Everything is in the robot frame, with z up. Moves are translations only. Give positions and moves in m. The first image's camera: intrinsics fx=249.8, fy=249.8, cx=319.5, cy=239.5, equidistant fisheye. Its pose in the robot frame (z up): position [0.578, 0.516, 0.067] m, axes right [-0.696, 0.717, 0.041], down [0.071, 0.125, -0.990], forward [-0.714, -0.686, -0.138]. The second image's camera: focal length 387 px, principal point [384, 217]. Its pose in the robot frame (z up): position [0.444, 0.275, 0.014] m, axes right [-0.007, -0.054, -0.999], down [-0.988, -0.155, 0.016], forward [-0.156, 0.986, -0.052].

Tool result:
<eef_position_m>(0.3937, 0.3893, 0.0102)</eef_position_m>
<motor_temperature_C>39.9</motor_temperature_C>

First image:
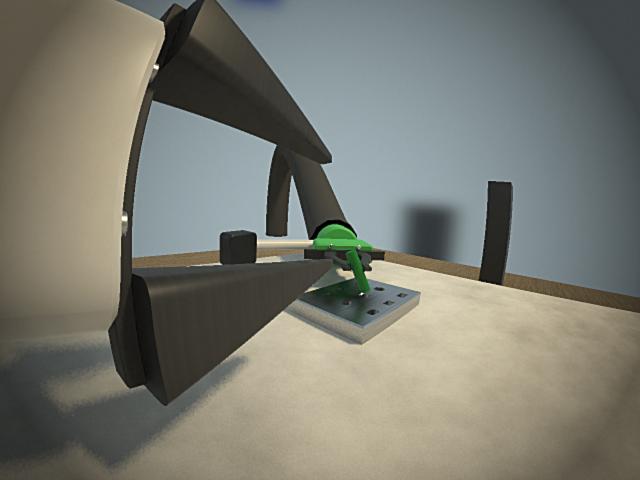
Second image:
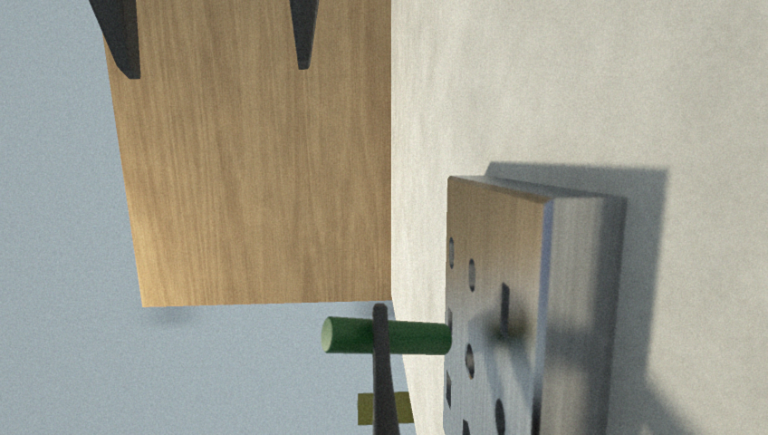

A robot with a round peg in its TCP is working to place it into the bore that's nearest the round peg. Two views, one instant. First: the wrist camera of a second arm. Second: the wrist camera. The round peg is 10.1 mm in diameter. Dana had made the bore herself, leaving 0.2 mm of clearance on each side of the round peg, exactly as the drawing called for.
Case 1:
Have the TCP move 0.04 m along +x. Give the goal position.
(0.4337, 0.3893, 0.0102)
